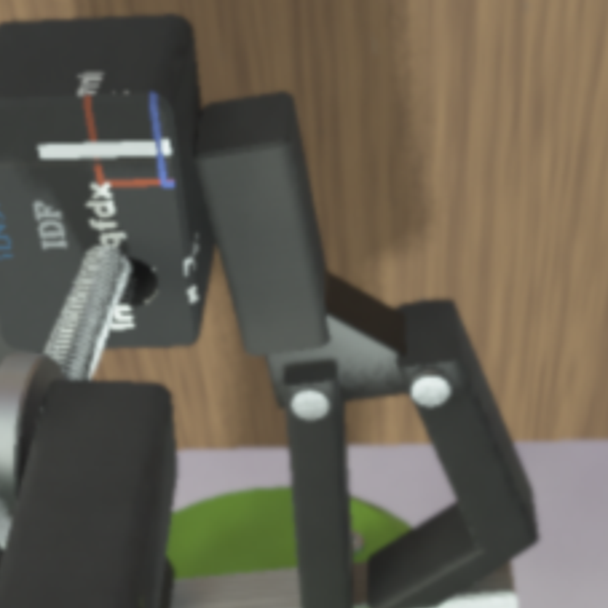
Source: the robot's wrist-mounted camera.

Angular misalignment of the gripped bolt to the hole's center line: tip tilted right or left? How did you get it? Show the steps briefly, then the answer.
Tip at (107, 265)
30 mm back along its center line: (36, 440)
If it were straight, that would be at (55, 441)
The difference has a component of 18.6 px left
At about 11.56 px/mm, that's 18.6 / 11.56 = 1.6 mm
Its tail end leans asin(1.6 / 30) = 3° that way, so its tip points right
Answer: right

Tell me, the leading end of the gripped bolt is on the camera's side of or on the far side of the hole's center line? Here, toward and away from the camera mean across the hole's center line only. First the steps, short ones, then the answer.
Tip at (107, 265), hole at (130, 282)
Gap along the axis ≈ 1.4 mm
Pushed straight in, it lands at (109, 258)
Its miss has a component of 16.6 px towards the camera
Scale that way ≈ 7.95 px/mm
Offset = 16.6 / 7.95 = 2.1 mm
Answer: camera's side
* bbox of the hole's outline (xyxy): [102, 257, 158, 306]
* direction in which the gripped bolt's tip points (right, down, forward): [0.10, -0.68, 0.73]
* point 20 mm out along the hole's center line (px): (101, 391)
